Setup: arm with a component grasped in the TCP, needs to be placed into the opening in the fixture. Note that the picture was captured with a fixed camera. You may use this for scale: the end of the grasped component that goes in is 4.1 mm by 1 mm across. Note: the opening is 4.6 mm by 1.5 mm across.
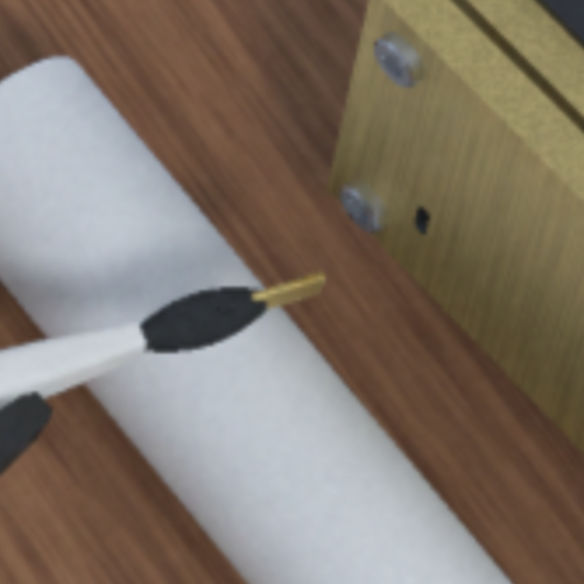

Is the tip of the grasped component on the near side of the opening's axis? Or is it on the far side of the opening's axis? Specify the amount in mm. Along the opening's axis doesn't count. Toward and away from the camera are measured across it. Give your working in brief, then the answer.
Leading end at (320, 282), opening at (421, 219)
Gap along the axis ≈ 13.6 mm
Pushed straight in, it lands at (424, 202)
Its miss has a component of 12.6 px to the near side
Scale that way ≈ 3.94 px/mm
Offset = 12.6 / 3.94 = 3.2 mm
Final answer: 3.2 mm to the near side
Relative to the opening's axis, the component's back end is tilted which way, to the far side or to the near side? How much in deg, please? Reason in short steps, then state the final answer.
If it were straight, the component would be seen about 69° from end-on
It's seen about 73° from end-on
Its back end leans 73 - 69 = 4° to the far side, so its leading end points to the near side
Final answer: 4° to the far side
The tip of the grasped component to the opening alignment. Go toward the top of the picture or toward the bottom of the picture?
down
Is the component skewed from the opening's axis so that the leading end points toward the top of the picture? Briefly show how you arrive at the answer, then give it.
Leading end at (320, 282)
30 mm back along its center line: (32, 372)
If it were straight, that would be at (86, 462)
The difference has a component of 104.5 px toward the top of the picture
At about 10.57 px/mm, that's 104.5 / 10.57 = 9.9 mm
Its back end leans asin(9.9 / 30) = 19° that way, so its leading end points toward the bottom of the picture
Final answer: no
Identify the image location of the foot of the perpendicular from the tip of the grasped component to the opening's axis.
(318, 299)
